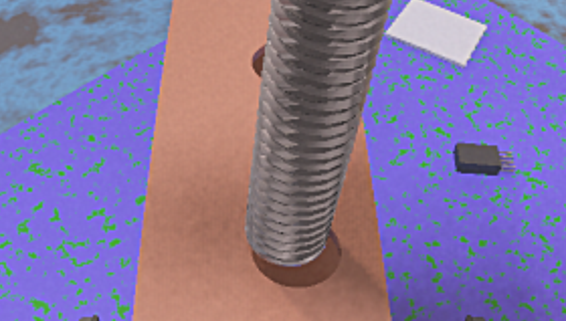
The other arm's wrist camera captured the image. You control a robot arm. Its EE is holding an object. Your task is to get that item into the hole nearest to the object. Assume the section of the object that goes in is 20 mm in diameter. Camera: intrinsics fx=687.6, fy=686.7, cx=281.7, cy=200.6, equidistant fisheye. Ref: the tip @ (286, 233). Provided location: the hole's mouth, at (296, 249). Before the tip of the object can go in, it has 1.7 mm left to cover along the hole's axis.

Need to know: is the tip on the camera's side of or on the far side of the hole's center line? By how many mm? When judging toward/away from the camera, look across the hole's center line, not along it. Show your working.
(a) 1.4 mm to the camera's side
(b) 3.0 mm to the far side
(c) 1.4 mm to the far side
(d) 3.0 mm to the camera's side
Tip at (286, 233), hole at (296, 249)
Gap along the axis ≈ 1.7 mm
Pushed straight in, it lands at (285, 237)
Its miss has a component of 10.5 px away from the camera
Scale that way ≈ 3.48 px/mm
Offset = 10.5 / 3.48 = 3.0 mm
So: b
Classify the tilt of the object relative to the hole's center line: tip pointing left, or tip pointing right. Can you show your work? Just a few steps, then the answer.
Tip at (286, 233)
50 mm back along its center line: (317, 69)
If it were straight, that would be at (302, 69)
The difference has a component of 14.8 px right
At about 5.58 px/mm, that's 14.8 / 5.58 = 2.7 mm
Its tail end leans asin(2.7 / 50) = 3° that way, so its tip points left
So: Left
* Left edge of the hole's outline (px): (251, 244)
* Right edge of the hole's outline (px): (341, 254)
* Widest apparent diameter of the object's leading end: 77 px
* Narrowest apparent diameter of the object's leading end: 62 px
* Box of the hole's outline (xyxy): [251, 213, 341, 287]
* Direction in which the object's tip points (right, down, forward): [-0.11, 0.62, 0.77]
